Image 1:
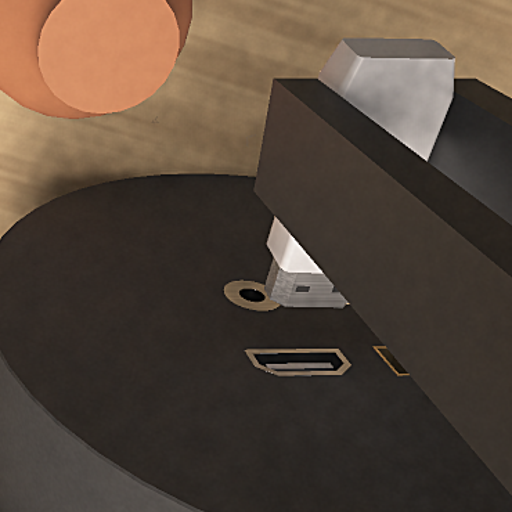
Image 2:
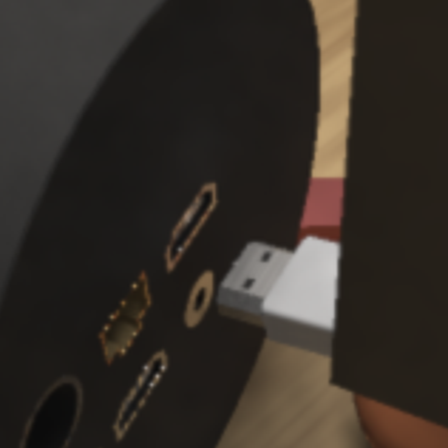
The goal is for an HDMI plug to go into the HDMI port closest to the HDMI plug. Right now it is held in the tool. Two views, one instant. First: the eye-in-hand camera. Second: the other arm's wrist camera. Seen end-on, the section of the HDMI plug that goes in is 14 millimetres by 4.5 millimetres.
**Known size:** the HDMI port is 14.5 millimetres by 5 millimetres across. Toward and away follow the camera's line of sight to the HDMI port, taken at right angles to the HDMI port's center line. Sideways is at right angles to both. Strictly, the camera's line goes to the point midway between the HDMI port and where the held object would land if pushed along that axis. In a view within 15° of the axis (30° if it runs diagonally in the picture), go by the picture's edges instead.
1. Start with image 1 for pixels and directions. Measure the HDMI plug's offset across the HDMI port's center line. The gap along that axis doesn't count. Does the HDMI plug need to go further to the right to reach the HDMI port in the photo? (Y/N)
Y
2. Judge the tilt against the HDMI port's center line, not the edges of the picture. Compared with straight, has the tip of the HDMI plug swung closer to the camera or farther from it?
farther
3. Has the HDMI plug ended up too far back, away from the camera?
Yes
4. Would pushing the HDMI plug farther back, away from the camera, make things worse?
Yes
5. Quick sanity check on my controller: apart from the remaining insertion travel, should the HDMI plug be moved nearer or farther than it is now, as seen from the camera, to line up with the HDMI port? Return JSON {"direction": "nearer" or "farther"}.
{"direction": "nearer"}
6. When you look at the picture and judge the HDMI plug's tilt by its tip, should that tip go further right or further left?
The tip should go further right.
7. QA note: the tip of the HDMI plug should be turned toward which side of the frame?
Right
